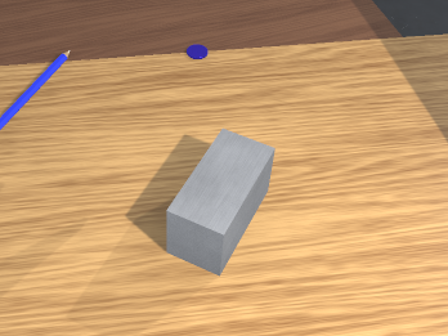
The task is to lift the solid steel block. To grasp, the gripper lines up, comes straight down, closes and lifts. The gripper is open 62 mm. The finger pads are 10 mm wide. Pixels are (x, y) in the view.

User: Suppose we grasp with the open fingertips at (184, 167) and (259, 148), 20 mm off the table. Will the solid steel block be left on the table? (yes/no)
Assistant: yes
